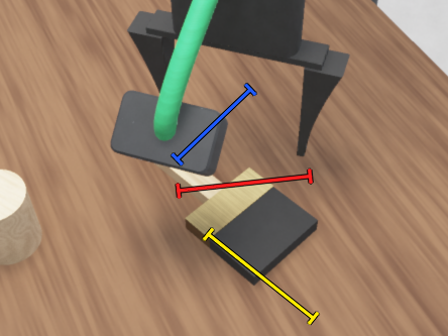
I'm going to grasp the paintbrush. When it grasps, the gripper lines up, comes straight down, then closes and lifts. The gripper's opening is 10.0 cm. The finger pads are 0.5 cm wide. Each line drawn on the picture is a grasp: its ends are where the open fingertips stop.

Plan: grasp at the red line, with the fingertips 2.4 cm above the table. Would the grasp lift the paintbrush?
No
